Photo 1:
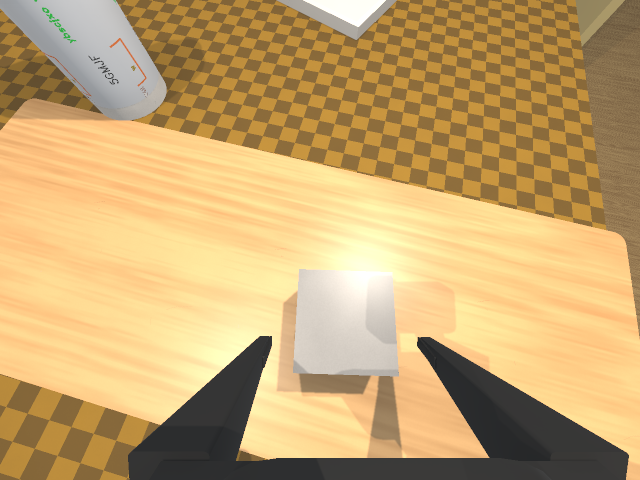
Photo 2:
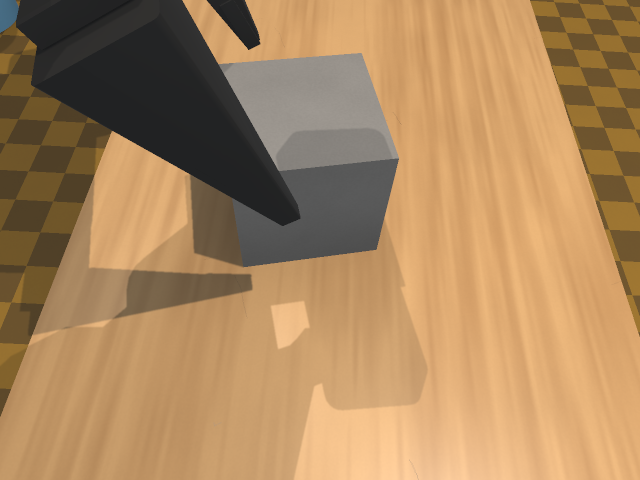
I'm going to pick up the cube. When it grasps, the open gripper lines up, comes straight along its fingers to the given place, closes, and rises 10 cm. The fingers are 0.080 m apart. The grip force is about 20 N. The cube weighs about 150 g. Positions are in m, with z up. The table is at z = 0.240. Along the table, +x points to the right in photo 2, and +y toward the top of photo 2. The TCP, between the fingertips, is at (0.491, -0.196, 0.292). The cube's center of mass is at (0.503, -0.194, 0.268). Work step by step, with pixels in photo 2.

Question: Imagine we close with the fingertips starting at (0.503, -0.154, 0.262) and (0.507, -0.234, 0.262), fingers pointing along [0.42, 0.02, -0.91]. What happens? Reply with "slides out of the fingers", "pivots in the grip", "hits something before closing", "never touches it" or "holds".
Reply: Open fingertips: (303, 104) and (309, 256)
Their height above the table: 0.022 m
Way in: clear.
The fingers overlap it by 0.038 m from their tips.
Width at the pads: 0.057 m
Once gripped, the pads press on it about 5° from head-on.
Weight: about 150 g
Center of mass: (301, 162)
The pads can hold that.
Answer: holds
